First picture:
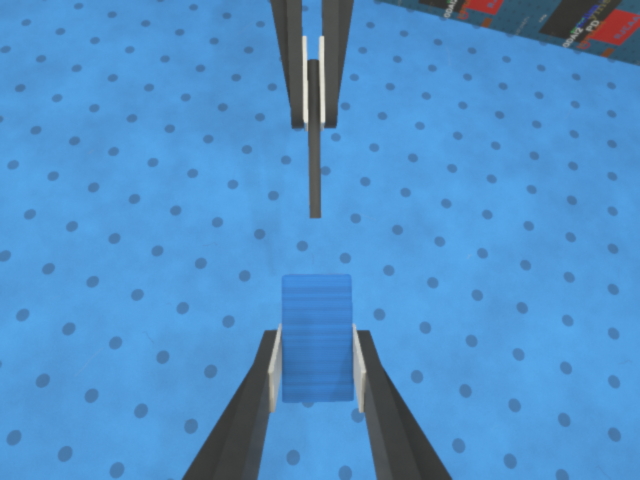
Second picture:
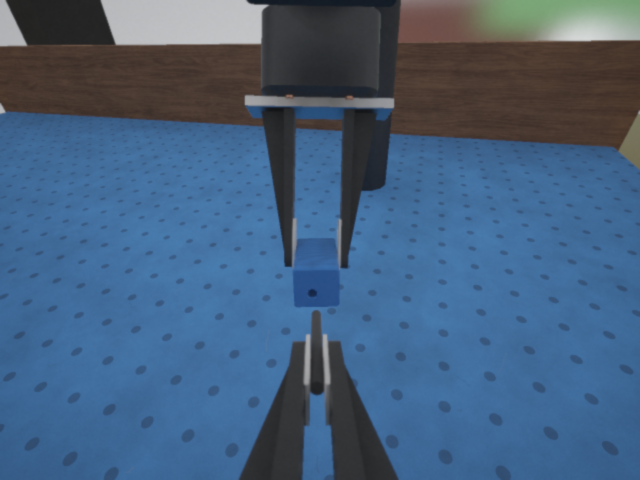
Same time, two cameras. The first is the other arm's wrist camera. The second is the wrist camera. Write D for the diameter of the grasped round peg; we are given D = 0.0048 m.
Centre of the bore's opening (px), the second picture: [312, 293]
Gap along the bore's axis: 23 mm
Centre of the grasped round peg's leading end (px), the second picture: [316, 314]
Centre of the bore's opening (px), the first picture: [321, 274]
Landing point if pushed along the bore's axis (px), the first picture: [316, 274]
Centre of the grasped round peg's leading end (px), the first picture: [315, 218]

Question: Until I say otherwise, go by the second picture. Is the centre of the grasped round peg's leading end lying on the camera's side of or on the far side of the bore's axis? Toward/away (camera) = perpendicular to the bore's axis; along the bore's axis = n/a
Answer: Camera's side

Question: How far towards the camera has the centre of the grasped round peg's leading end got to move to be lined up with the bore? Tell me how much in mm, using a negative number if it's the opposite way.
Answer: -2

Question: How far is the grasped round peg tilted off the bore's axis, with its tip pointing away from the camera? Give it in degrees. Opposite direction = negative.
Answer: 12.6

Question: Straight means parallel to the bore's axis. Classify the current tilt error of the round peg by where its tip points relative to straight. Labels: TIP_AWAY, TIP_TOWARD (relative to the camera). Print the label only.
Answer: TIP_AWAY
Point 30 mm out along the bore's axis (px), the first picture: [320, 201]
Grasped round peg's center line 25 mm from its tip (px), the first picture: [314, 154]
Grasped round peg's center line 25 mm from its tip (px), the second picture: [316, 337]
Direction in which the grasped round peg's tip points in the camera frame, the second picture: [-0.01, -0.18, 0.98]

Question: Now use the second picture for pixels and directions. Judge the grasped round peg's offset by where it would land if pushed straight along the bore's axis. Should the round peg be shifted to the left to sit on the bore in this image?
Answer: Yes

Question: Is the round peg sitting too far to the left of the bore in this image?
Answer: No
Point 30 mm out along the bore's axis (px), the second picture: [311, 327]
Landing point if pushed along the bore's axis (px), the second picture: [316, 290]
